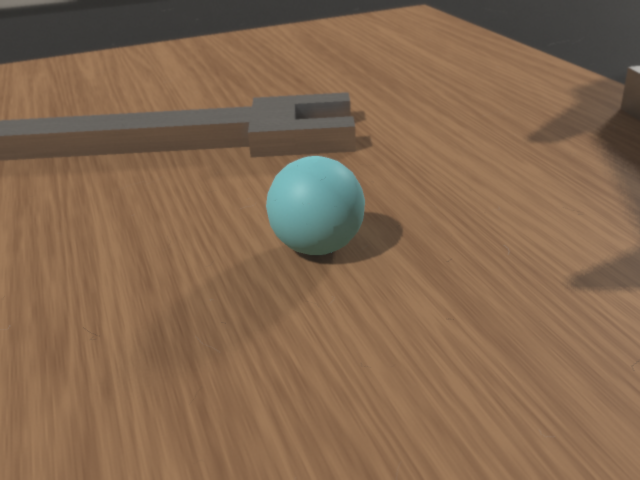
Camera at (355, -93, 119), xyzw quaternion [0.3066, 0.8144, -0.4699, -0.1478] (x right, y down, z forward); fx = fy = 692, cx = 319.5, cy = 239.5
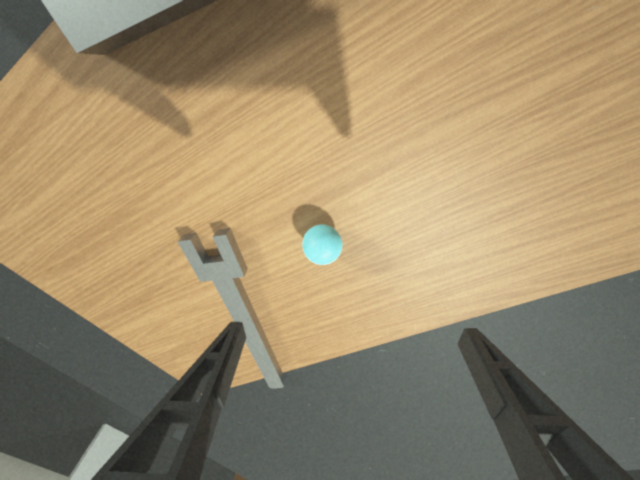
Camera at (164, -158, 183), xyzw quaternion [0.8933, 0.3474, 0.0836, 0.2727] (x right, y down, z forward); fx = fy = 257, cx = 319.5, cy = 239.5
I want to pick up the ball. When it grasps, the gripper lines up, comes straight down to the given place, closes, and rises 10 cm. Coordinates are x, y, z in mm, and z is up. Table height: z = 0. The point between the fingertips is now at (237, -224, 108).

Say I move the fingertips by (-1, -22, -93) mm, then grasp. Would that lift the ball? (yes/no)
yes
